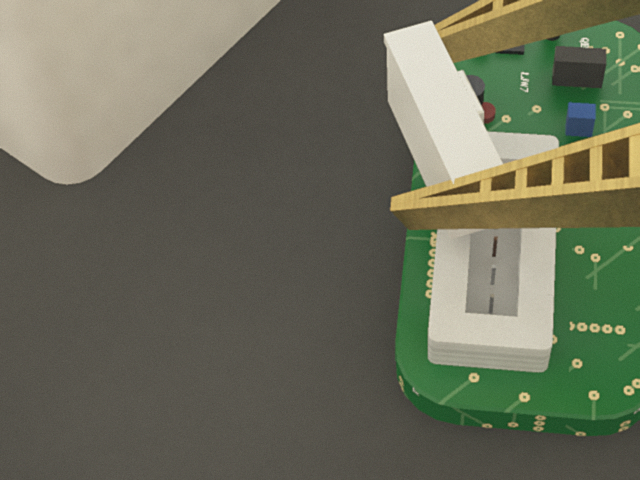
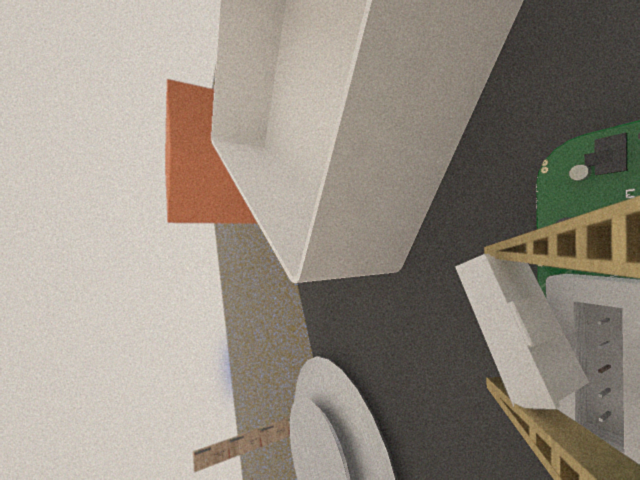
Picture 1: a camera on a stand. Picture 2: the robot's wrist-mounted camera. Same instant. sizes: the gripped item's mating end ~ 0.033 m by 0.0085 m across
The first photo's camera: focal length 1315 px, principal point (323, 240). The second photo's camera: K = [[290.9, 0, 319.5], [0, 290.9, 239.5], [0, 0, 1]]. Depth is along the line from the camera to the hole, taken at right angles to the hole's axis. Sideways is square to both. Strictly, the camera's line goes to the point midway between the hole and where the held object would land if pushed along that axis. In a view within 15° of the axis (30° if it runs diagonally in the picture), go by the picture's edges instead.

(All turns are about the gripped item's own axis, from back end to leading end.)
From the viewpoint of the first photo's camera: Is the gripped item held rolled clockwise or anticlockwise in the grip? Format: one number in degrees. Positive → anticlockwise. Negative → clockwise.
25

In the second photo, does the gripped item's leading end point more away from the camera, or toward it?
Away

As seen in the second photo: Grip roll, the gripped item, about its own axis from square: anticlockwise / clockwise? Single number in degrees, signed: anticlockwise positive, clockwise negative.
25
